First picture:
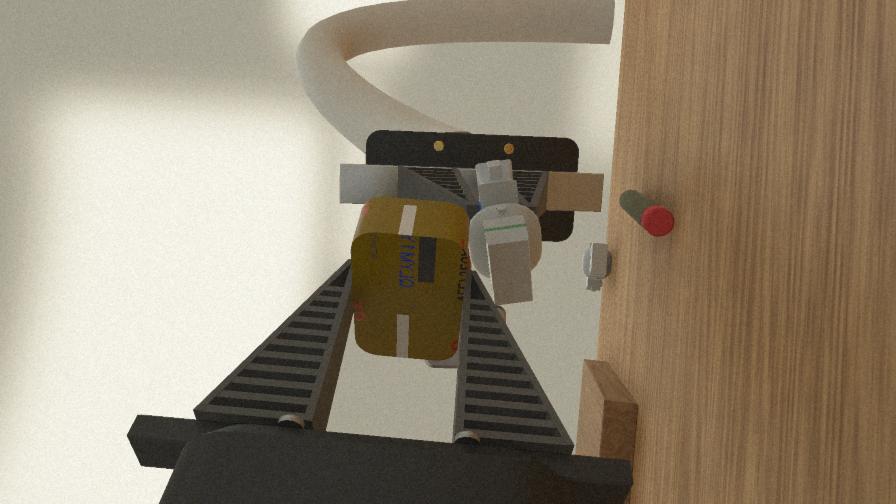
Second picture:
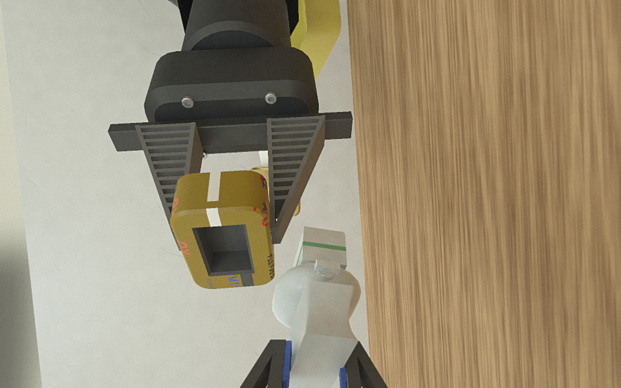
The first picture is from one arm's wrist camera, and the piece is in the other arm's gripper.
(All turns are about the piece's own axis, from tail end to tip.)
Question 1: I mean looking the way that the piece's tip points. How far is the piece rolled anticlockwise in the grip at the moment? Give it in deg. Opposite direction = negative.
-11.4

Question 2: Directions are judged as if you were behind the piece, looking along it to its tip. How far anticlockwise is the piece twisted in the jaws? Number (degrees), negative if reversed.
-11.4

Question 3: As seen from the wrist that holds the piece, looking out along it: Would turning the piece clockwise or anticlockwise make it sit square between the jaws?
Anticlockwise

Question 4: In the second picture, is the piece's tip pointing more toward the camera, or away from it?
Away

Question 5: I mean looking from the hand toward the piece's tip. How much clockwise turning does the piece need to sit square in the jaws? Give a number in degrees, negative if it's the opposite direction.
-11.4
